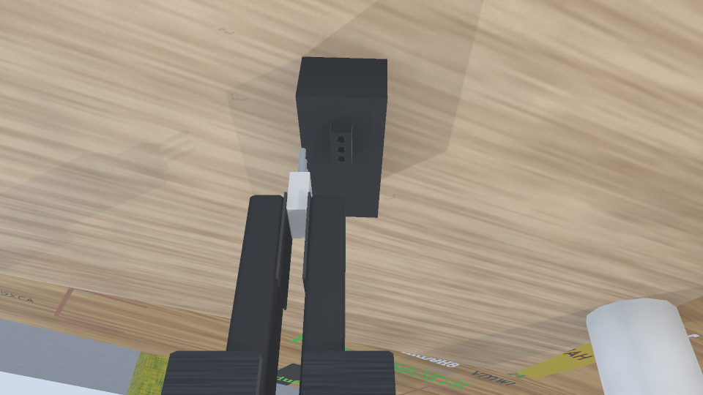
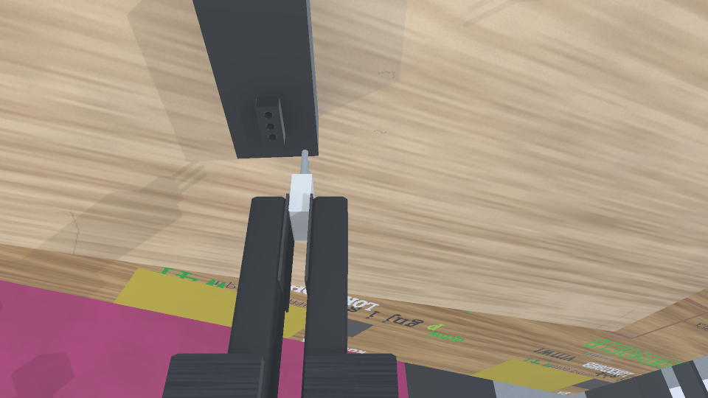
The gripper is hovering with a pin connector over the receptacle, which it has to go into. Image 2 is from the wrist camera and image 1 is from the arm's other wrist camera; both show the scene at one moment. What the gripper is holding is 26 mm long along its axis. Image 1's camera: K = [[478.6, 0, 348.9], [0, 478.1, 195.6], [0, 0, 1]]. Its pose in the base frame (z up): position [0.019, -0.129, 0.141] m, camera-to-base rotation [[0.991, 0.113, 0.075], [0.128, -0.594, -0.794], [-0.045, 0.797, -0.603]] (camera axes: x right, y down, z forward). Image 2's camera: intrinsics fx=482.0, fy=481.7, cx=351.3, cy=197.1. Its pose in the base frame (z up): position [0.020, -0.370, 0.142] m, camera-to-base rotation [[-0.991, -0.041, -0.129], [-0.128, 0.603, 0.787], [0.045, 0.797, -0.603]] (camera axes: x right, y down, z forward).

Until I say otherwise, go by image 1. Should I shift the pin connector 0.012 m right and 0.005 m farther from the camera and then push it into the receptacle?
Not yet. Swing the pin connector's back end 3° left, pivoting on its tip. Then make that move, and guide it straight in.

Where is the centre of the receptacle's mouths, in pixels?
(341, 150)

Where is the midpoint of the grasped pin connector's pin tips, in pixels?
(304, 160)

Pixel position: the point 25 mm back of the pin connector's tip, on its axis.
(299, 223)

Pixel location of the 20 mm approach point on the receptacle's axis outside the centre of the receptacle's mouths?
(337, 195)

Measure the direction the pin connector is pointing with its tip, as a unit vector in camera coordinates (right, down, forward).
[0.00, -0.80, 0.60]

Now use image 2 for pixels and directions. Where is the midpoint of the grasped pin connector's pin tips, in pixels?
(306, 162)

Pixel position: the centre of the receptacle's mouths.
(270, 127)

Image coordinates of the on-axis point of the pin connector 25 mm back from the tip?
(301, 225)

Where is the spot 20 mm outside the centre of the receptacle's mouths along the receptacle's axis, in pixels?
(266, 173)

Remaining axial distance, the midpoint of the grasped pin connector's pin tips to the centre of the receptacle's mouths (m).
0.011 m

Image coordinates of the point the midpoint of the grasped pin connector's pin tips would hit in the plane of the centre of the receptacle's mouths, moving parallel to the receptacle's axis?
(306, 138)

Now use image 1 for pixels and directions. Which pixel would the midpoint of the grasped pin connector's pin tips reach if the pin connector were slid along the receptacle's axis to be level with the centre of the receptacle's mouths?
(307, 137)

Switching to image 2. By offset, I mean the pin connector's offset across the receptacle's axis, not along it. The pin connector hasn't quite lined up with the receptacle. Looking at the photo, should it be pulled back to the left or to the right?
It should be pulled back to the left.

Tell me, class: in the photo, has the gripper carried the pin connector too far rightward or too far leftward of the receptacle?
It has carried it too far rightward.

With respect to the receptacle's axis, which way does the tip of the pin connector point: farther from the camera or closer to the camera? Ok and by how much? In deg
0°
